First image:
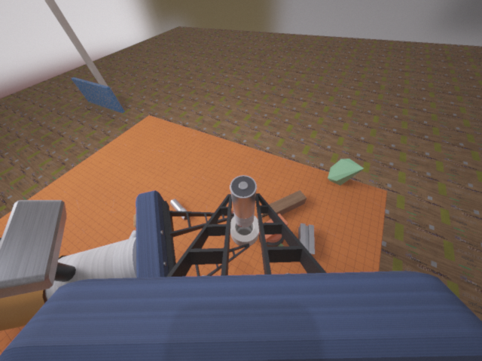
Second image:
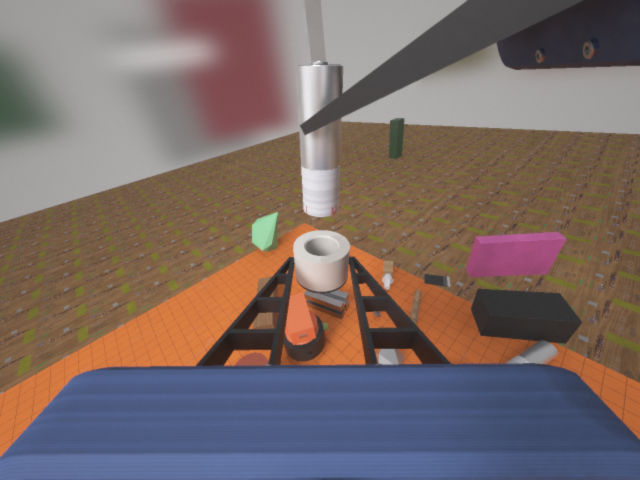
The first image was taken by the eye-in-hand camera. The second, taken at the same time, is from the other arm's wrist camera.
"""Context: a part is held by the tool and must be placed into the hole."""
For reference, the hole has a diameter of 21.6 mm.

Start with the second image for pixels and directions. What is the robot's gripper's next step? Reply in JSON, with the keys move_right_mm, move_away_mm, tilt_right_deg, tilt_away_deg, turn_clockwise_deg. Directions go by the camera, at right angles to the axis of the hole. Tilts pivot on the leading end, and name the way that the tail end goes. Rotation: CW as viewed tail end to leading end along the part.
{"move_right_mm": 0.0, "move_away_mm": 0.0, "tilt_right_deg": 0, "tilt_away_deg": 0, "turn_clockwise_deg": 0}
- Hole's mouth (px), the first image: [244, 226]
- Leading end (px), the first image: [244, 218]
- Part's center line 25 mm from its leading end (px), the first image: [244, 209]
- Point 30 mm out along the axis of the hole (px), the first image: [244, 217]
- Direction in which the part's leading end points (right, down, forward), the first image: [0.03, 0.54, 0.84]
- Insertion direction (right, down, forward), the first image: [0.03, 0.54, 0.84]
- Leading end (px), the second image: [321, 209]
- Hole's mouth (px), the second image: [321, 245]
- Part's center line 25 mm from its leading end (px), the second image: [320, 167]
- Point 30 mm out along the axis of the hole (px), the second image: [321, 203]
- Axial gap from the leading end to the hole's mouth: 26.6 mm
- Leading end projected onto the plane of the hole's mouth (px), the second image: [321, 245]
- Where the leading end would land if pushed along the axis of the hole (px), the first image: [244, 226]
